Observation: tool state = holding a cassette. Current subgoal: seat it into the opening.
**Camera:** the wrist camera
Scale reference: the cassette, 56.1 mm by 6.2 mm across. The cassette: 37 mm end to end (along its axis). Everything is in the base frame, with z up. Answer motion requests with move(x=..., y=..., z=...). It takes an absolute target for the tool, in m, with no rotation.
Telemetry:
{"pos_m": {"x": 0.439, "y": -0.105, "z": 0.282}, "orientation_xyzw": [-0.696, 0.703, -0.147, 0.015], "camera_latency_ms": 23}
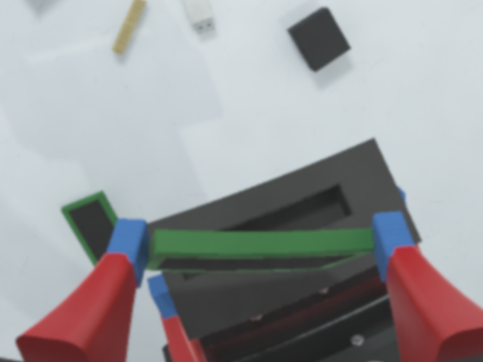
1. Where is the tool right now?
{"x": 0.439, "y": -0.105, "z": 0.282}

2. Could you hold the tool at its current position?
move(x=0.439, y=-0.105, z=0.282)
